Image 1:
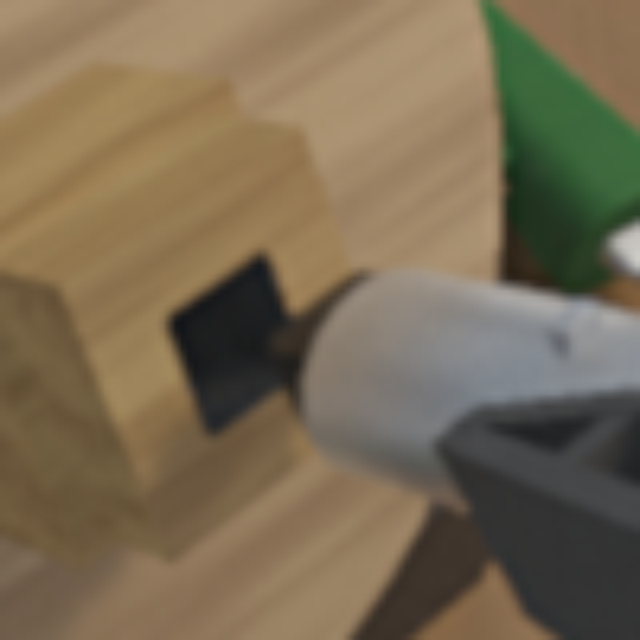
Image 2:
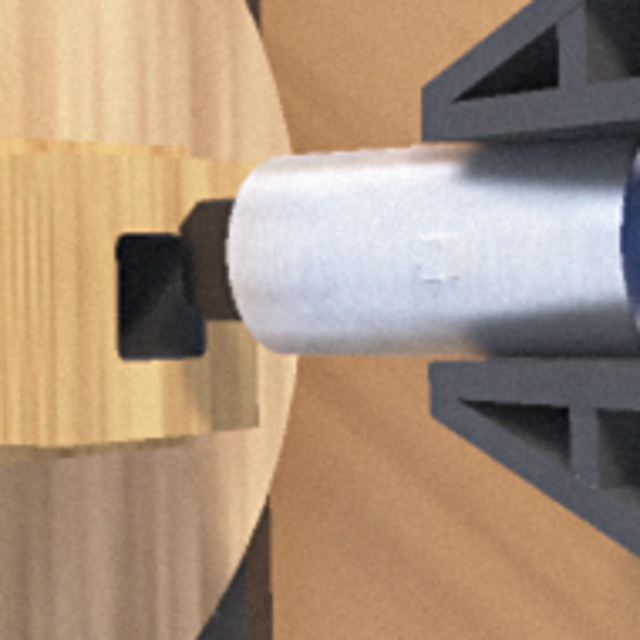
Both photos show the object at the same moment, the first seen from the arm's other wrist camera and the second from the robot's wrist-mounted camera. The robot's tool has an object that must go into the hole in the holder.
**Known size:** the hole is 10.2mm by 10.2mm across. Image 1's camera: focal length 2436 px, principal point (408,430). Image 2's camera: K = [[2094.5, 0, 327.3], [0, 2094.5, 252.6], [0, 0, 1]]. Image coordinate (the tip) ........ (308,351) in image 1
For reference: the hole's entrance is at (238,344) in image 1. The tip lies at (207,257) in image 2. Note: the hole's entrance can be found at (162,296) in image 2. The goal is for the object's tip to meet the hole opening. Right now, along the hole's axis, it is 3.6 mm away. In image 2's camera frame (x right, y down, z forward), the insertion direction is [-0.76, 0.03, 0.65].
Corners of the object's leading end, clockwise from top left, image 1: (262,341), (322,291), (352,362), (293,411)
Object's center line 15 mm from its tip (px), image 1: (447,387)
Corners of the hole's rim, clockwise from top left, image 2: (117,236), (202,236), (205,354), (119,359)
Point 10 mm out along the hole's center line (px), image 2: (249,295)
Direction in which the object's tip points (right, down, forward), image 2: [-0.76, 0.02, 0.64]
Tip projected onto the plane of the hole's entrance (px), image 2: (177,259)
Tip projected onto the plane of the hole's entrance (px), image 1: (277,344)
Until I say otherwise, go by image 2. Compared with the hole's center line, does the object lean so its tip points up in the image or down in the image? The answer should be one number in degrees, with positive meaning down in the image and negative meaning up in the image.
0
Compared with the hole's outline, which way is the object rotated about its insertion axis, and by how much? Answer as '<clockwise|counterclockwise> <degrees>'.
counterclockwise 4
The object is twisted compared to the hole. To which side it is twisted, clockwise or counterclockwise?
Counterclockwise
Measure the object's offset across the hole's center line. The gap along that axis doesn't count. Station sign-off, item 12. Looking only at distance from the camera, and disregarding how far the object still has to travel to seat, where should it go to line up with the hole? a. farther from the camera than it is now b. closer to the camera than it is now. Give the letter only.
b
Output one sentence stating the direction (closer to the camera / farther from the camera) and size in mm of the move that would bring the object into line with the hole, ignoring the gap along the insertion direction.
Move it 1.9 mm closer to the camera.
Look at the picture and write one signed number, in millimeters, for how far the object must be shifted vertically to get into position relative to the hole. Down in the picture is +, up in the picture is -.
+3.2 mm
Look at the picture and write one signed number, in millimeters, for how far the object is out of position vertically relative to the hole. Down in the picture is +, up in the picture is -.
-3.2 mm
